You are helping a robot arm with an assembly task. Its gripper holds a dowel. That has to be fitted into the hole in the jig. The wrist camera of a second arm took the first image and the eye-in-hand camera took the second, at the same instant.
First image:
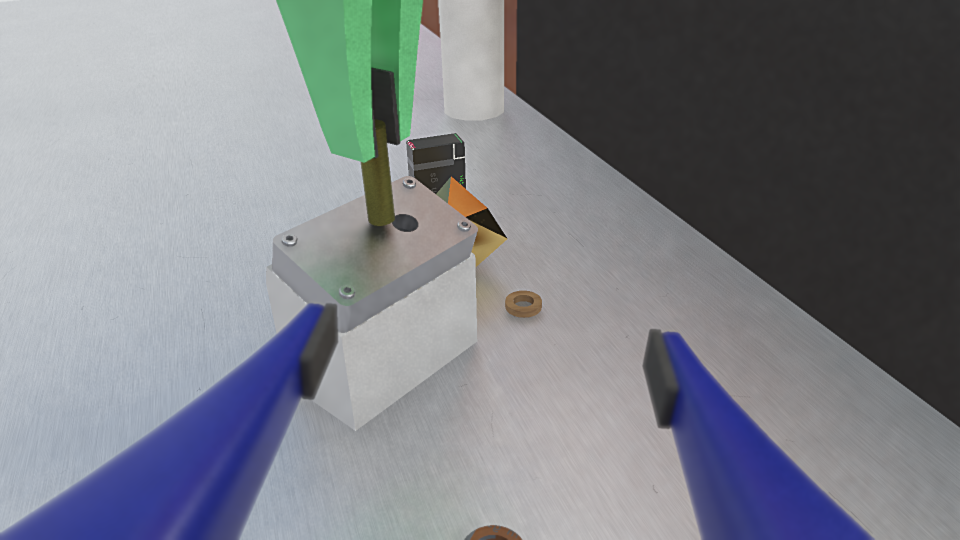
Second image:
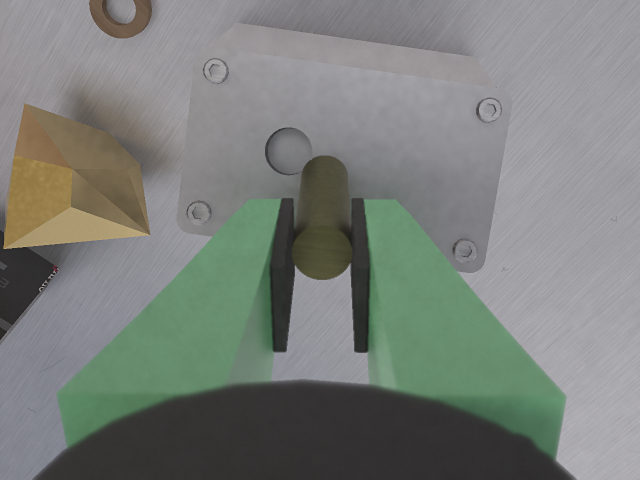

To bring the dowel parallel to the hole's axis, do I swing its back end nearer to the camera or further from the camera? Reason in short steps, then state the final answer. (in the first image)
Tip at (381, 218)
20 mm back along its center line: (376, 175)
If it were straight, that would be at (388, 181)
The difference has a component of 5.0 px further from the camera
At about 1.54 px/mm, that's 5.0 / 1.54 = 3.2 mm
Its back end leans asin(3.2 / 20) = 9° that way, so its tip points nearer to the camera
=> Nearer
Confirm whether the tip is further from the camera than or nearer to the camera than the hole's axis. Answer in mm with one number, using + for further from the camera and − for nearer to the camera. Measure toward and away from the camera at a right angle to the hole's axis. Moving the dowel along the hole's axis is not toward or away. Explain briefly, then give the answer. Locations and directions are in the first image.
Tip at (381, 218), hole at (405, 222)
Gap along the axis ≈ 3.3 mm
Pushed straight in, it lands at (380, 224)
Its miss has a component of 6.5 px nearer to the camera
Scale that way ≈ 1.56 px/mm
Offset = 6.5 / 1.56 = 4.2 mm
=> -4.2
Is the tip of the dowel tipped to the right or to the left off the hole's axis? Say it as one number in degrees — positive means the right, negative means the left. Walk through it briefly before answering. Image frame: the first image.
Tip at (381, 218)
20 mm back along its center line: (376, 175)
If it were straight, that would be at (388, 181)
The difference has a component of 12.6 px to the left
At about 2.54 px/mm, that's 12.6 / 2.54 = 5.0 mm
Its back end leans asin(5.0 / 20) = 14° that way, so its tip points to the right
=> 14
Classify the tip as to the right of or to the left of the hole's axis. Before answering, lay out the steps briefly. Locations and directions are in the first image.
Tip at (381, 218), hole at (405, 222)
Gap along the axis ≈ 3.3 mm
Pushed straight in, it lands at (380, 224)
Its miss has a component of 23.8 px to the left
Scale that way ≈ 2.39 px/mm
Offset = 23.8 / 2.39 = 10.0 mm
=> Left
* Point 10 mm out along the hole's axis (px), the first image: (408, 204)
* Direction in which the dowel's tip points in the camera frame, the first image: [0.03, 0.83, 0.56]
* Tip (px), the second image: (324, 177)
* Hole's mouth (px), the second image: (288, 151)
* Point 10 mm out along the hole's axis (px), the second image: (286, 151)
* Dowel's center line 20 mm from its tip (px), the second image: (323, 209)
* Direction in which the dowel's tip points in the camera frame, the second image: [0.02, -0.42, 0.91]
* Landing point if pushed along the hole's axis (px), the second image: (324, 177)
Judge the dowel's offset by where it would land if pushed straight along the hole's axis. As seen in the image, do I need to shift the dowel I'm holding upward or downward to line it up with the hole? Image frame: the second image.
upward
